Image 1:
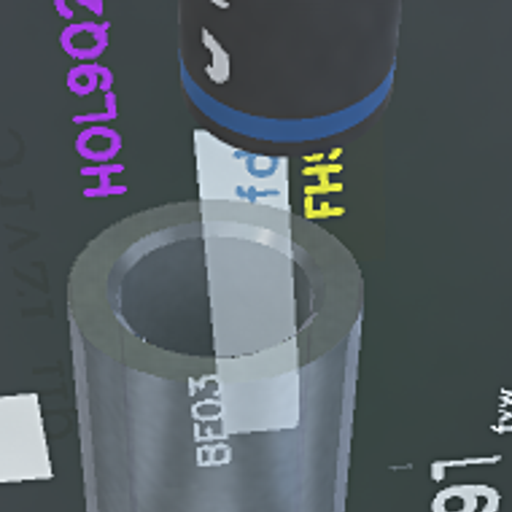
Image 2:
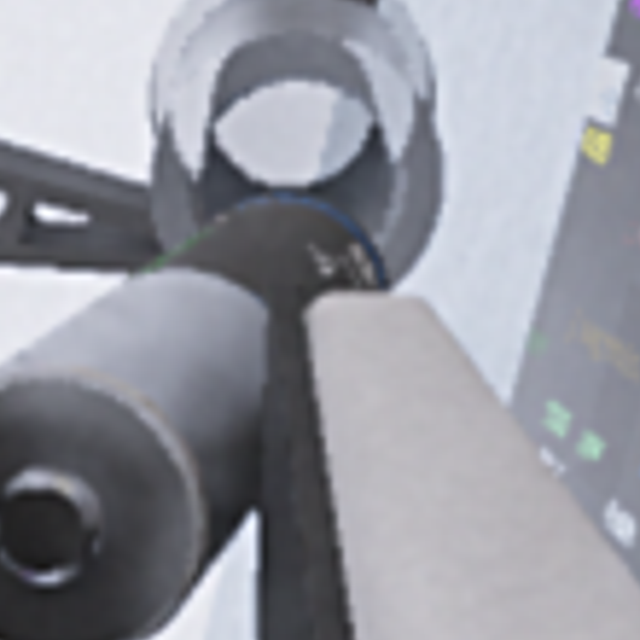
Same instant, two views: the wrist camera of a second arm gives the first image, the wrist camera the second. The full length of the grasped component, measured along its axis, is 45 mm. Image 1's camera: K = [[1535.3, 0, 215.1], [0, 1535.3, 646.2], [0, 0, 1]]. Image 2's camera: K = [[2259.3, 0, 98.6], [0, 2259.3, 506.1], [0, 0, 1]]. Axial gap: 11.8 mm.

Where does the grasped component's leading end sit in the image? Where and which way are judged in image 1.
[286, 87]
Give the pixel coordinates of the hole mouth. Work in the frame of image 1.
[215, 286]
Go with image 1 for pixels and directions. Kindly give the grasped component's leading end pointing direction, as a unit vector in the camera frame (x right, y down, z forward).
[0.01, 0.47, 0.88]
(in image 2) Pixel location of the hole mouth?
[296, 183]
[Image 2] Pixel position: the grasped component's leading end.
[288, 294]
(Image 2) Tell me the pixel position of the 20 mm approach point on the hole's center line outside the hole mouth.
[301, 263]
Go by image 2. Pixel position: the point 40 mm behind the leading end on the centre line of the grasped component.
[83, 489]
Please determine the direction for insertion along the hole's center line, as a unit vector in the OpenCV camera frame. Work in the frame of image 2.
[0.07, -0.32, 0.94]
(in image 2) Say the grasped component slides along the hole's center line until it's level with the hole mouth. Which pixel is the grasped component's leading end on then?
[286, 245]
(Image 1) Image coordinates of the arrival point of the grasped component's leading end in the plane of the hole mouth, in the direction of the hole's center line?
[278, 280]
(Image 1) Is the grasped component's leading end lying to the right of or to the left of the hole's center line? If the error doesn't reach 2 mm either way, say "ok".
right
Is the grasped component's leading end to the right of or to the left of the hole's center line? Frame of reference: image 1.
right
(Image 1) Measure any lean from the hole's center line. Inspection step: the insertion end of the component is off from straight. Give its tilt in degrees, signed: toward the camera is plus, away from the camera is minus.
-11°
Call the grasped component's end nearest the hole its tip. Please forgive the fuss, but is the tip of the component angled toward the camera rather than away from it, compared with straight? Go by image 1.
No
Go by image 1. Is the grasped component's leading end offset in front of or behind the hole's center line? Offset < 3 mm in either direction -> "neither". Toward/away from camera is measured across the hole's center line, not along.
neither
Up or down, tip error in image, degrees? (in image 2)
Down 3°
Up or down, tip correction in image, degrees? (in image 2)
Up 3°
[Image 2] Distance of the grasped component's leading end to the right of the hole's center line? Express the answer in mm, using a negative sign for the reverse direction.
-0.4
